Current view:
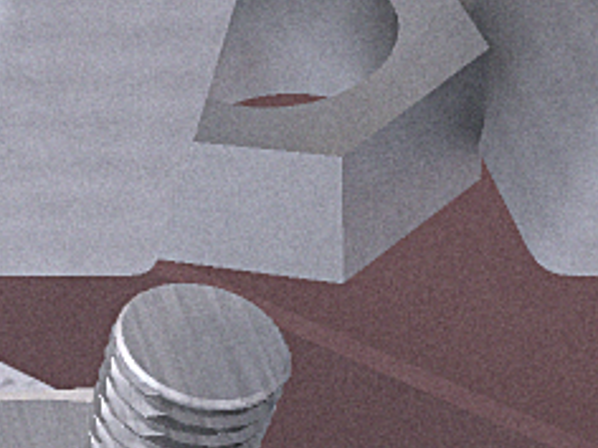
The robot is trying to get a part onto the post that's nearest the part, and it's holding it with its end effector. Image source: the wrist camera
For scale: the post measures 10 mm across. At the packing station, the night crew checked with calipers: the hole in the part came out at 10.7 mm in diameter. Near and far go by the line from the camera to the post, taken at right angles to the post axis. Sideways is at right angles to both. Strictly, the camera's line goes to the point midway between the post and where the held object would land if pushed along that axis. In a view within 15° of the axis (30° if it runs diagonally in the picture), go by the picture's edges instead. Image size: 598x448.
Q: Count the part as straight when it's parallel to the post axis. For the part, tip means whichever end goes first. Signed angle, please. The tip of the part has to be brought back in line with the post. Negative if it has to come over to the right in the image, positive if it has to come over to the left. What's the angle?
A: 14.8°

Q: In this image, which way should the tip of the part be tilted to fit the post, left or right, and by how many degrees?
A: Left, 14.8 degrees

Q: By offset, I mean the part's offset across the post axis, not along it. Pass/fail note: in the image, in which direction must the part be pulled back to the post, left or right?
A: Left

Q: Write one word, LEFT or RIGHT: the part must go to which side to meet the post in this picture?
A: LEFT
